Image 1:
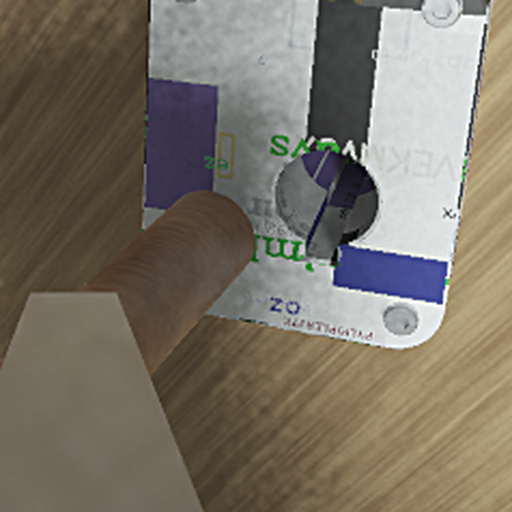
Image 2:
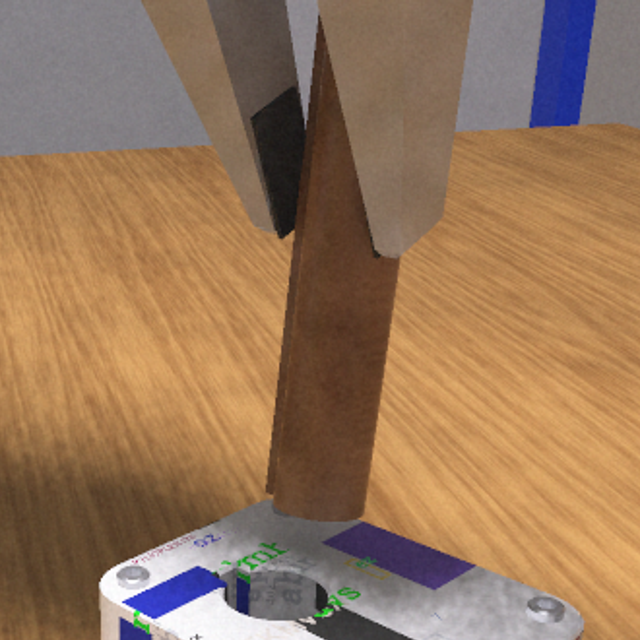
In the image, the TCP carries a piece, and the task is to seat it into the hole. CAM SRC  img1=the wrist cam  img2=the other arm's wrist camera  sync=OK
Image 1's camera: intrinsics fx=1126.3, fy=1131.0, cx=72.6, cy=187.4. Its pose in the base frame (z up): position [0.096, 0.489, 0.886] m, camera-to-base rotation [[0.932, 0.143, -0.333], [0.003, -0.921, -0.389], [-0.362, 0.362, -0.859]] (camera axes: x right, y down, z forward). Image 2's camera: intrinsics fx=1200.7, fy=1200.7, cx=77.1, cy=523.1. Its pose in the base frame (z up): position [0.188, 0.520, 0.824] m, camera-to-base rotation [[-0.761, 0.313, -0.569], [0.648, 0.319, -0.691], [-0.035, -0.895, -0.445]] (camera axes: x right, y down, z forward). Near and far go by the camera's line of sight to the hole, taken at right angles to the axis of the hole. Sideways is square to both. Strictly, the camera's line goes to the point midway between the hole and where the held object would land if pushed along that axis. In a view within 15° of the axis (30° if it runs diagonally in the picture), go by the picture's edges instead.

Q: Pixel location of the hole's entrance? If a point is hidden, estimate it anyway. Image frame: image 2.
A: (275, 592)
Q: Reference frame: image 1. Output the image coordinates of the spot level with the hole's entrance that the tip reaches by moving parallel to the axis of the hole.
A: (222, 216)
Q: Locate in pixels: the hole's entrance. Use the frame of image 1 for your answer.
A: (325, 200)
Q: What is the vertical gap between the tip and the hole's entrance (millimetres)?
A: 6.6 mm
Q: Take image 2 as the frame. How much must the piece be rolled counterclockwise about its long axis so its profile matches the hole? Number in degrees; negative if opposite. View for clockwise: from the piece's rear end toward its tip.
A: 0
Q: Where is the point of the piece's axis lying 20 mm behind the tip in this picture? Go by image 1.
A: (147, 298)
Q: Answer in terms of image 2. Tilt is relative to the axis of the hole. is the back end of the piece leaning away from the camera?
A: yes
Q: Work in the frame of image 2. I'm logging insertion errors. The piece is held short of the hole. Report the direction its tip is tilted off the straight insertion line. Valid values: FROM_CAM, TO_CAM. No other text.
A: TO_CAM
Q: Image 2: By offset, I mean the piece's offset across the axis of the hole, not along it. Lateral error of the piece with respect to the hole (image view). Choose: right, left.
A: Right
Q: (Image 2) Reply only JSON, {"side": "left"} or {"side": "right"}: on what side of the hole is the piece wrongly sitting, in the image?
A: {"side": "right"}
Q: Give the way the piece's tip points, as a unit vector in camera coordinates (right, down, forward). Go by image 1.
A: [0.49, -0.37, 0.79]
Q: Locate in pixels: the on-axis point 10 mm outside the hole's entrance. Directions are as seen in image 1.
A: (312, 229)
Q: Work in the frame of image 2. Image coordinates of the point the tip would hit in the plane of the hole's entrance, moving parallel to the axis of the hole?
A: (315, 547)
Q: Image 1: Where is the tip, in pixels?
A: (210, 234)
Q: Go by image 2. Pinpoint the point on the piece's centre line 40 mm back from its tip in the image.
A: (354, 222)
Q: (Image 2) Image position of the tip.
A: (318, 506)
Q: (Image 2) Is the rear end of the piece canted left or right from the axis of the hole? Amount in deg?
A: right, 4 deg
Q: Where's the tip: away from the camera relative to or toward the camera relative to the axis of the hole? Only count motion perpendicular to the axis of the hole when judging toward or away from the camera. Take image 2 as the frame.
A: away
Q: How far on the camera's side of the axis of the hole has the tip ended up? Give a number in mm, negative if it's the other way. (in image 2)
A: -14.0
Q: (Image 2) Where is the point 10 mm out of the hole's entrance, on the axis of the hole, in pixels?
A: (278, 527)
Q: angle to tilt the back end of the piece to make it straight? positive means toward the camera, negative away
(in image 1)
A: +5°
